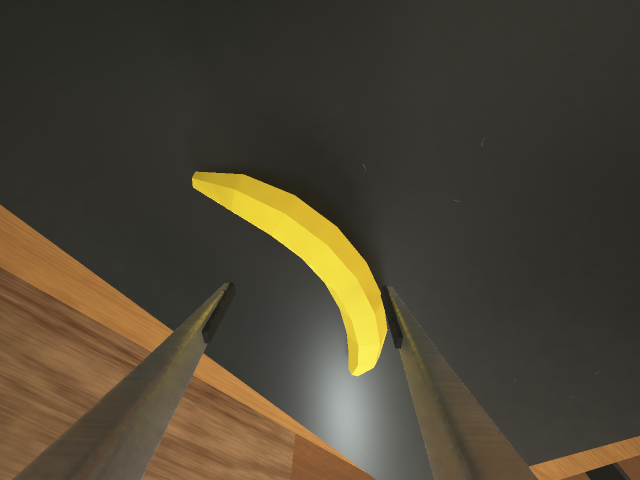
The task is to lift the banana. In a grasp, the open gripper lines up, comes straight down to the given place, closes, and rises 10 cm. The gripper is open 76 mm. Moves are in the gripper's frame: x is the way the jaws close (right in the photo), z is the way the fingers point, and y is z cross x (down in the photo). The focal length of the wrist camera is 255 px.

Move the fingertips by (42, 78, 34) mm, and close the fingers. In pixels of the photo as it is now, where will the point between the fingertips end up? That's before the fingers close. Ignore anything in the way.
(367, 345)

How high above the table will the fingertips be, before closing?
5 mm

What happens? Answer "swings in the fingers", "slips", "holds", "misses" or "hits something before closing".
holds

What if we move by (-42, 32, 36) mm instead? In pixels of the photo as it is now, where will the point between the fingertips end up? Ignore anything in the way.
(253, 293)

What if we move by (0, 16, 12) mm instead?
(309, 297)

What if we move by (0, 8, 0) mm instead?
(308, 301)

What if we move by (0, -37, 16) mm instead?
(308, 211)
